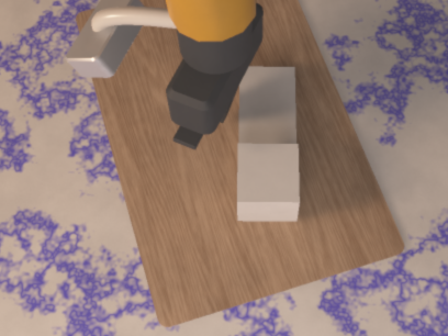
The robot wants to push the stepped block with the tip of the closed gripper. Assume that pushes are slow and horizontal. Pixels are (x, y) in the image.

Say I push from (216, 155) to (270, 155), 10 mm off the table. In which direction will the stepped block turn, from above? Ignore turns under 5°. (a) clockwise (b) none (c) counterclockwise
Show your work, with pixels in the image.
In the image, it goes mostly right.
The center of mass is at (267, 152).
The push's line passes through the center of mass.
Pushing right, through the center of mass, slides it with almost no turn.
Answer: b
